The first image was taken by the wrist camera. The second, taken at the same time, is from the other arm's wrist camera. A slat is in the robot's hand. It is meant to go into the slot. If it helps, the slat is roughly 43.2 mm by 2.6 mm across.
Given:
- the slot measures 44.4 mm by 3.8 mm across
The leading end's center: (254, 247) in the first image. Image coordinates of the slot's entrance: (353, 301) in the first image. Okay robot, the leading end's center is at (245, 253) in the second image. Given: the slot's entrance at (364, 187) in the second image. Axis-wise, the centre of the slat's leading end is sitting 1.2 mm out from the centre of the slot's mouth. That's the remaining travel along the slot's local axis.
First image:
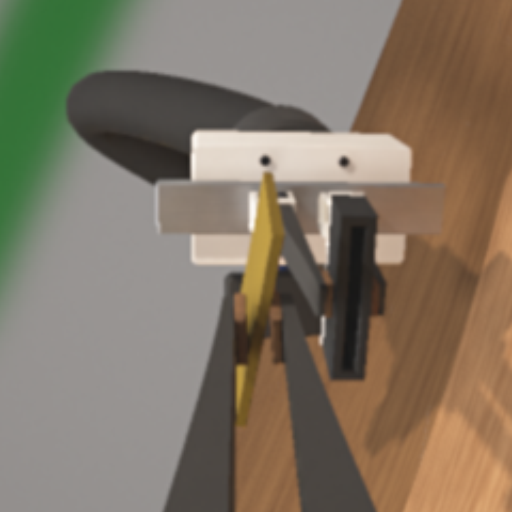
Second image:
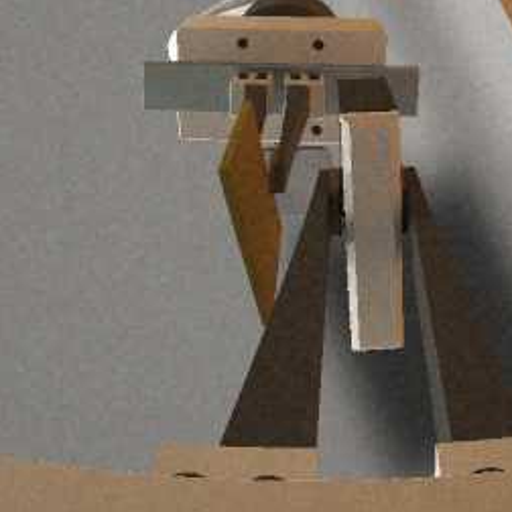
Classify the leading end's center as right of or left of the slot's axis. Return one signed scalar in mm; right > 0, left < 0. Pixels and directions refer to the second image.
-27.2
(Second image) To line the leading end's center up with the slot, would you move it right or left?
Right
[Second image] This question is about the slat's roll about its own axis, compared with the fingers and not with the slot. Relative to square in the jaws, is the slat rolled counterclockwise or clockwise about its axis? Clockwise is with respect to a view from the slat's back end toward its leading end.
Clockwise
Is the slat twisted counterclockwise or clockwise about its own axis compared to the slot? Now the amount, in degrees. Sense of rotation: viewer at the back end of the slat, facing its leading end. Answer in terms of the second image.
Clockwise, 9°
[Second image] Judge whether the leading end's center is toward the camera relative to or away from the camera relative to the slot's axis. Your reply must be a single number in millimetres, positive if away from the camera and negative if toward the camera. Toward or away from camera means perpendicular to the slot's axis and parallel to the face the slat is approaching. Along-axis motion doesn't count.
18.9
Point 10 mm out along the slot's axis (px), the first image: (358, 315)
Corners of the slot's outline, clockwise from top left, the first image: (352, 227), (365, 227), (354, 371), (342, 371)
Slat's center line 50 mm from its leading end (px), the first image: (257, 319)
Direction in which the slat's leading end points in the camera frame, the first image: [-0.02, -0.27, 0.96]
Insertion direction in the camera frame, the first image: [-0.02, -0.27, 0.96]
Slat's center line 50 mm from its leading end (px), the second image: (260, 175)
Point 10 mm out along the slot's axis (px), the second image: (362, 171)
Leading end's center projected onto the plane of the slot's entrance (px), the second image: (245, 255)
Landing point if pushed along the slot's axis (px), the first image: (253, 246)
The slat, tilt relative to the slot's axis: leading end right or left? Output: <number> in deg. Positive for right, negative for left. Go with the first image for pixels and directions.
0
